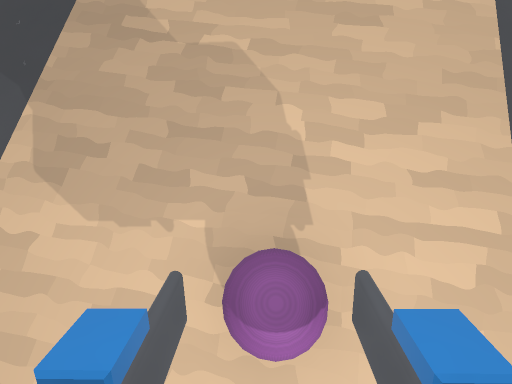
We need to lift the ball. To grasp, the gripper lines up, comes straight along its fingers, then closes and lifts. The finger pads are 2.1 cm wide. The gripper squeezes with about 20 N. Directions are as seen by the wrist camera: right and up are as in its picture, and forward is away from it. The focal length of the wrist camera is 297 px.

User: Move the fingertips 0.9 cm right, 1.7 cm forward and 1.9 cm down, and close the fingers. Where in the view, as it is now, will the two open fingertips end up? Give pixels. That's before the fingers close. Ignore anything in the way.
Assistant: (217, 329) and (360, 329)

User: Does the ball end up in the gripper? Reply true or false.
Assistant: true
